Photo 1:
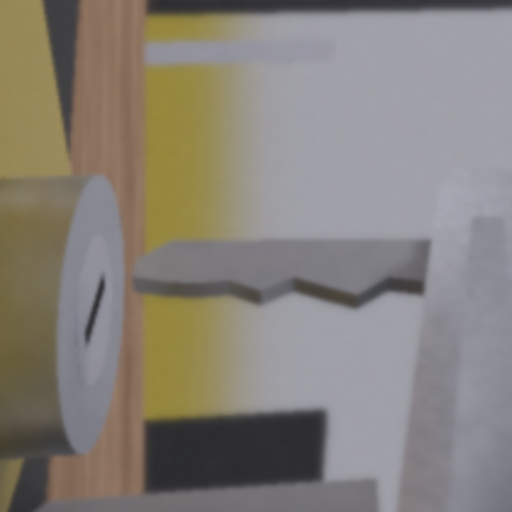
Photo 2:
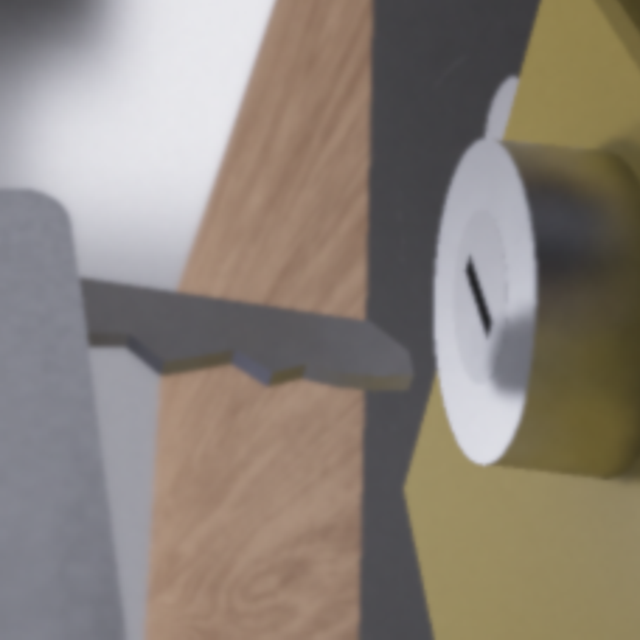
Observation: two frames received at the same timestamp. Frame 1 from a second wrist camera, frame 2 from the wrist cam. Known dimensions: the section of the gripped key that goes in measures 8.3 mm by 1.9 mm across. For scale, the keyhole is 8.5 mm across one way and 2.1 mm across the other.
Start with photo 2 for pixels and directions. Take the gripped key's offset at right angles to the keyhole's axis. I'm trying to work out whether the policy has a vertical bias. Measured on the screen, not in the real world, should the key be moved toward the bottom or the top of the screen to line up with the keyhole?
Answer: Top

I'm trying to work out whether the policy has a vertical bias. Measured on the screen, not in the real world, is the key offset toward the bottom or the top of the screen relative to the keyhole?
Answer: Bottom

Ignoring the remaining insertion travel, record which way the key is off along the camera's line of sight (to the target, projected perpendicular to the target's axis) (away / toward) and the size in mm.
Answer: Away, 2 mm

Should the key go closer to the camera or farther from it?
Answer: Closer

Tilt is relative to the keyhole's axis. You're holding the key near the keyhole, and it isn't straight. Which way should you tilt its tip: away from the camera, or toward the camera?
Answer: toward

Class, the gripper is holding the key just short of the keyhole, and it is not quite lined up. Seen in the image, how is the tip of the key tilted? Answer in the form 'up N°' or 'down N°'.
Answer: down 2°
